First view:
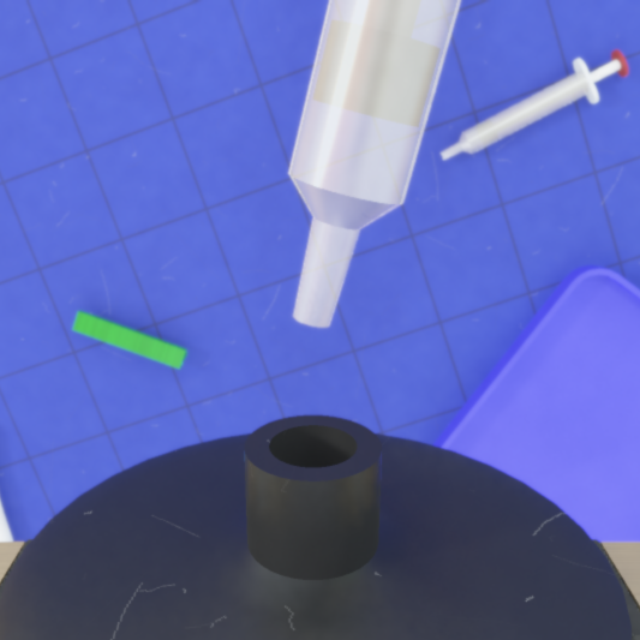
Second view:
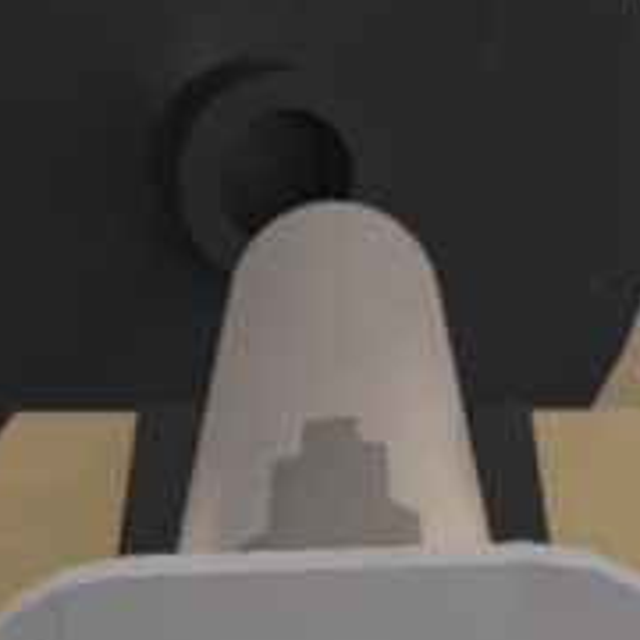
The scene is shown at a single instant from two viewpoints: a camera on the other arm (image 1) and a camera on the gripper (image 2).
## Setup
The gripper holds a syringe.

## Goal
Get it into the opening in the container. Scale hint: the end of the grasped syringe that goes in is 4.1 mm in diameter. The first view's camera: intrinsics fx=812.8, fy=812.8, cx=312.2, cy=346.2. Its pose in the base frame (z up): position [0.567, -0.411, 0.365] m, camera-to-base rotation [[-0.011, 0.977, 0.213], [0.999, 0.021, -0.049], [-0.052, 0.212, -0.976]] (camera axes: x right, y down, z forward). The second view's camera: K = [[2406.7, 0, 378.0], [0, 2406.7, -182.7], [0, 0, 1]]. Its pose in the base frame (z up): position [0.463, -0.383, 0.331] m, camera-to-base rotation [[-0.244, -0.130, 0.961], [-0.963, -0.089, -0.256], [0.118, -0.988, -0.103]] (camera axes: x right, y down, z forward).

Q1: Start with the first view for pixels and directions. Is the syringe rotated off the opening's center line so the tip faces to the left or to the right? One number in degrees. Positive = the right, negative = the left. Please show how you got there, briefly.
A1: Tip at (311, 320)
20 mm back along its center line: (372, 85)
If it were straight, that would be at (311, 77)
The difference has a component of 61.4 px to the right
At about 12.77 px/mm, that's 61.4 / 12.77 = 4.8 mm
Its back end leans asin(4.8 / 20) = 14° that way, so its tip points to the left
Answer: -14
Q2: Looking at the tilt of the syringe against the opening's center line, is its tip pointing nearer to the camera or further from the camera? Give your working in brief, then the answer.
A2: If it were straight, the syringe would be seen about 70° from end-on
It's seen about 74° from end-on
Its back end leans 74 - 70 = 4° further from the camera, so its tip points nearer to the camera
Answer: nearer
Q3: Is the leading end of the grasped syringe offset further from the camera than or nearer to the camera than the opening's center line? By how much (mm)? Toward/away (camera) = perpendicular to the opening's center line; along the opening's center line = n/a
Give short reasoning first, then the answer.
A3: The first view: tip at (311, 320), opening at (313, 445)
The second view: tip at (334, 257), opening at (286, 178)
Let g be the gap along the axis, d the offset away from the first view's camera, and s the offset to the right in the first view
s ≈ -0.2 mm
In the first view it looks 10.8 mm out along the axis: 0.88 g + 0.48 d = 10.8
In the second view it looks 2.5 mm across the axis (down is positive): 0.9 d + 0.44 s = 2.5
Solving: g = 10.7 mm, d = 2.9 mm
Answer: further, 2.9 mm
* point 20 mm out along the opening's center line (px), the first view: (313, 222)
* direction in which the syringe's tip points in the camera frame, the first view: [-0.24, 0.92, 0.31]
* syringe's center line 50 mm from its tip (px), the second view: (334, 570)
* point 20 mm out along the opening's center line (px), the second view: (379, 225)
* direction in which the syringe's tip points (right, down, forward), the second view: [-0.02, -0.01, 1.00]
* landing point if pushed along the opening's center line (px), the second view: (287, 229)
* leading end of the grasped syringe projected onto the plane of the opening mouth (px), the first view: (311, 430)
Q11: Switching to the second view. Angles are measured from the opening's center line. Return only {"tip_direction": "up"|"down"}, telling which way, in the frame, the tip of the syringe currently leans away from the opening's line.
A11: {"tip_direction": "up"}
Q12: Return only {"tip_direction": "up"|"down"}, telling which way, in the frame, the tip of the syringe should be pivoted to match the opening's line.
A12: {"tip_direction": "down"}
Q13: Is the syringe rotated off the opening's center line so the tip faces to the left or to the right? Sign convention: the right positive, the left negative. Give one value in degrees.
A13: 14
